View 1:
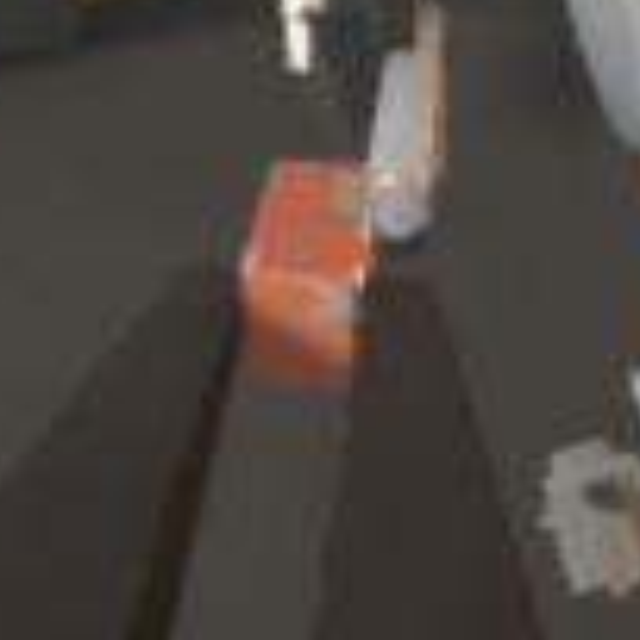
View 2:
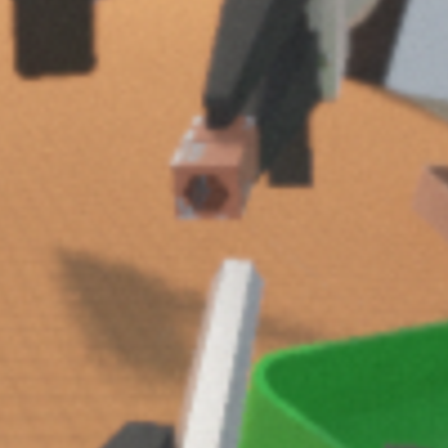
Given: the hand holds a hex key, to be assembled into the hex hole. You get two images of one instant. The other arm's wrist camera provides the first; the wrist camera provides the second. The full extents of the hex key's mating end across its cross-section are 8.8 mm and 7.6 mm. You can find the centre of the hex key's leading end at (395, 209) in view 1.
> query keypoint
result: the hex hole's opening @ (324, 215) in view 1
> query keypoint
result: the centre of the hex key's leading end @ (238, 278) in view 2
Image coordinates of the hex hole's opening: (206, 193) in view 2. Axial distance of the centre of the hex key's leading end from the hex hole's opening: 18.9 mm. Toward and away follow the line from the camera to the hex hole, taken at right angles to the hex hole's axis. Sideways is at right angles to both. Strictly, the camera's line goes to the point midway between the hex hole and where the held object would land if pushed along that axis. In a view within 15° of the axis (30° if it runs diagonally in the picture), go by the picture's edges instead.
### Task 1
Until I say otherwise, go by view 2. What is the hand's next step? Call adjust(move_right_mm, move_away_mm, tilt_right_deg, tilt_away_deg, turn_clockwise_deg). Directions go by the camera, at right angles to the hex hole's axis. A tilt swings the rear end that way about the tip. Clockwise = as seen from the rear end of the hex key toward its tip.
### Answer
adjust(-10.5, -3.3, -3, 1, -4)
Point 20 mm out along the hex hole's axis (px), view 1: (341, 136)
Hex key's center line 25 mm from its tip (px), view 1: (405, 132)
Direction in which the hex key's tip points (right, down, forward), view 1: [-0.02, 0.29, -0.96]
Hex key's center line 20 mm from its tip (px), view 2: (225, 344)
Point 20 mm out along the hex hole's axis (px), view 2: (184, 245)
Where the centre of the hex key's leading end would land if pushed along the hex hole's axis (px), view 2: (254, 226)
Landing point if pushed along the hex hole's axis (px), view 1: (385, 289)

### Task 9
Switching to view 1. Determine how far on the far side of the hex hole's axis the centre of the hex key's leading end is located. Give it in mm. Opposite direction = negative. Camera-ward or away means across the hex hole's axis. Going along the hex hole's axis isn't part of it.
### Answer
7.8

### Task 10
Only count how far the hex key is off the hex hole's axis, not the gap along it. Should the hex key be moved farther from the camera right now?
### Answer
No
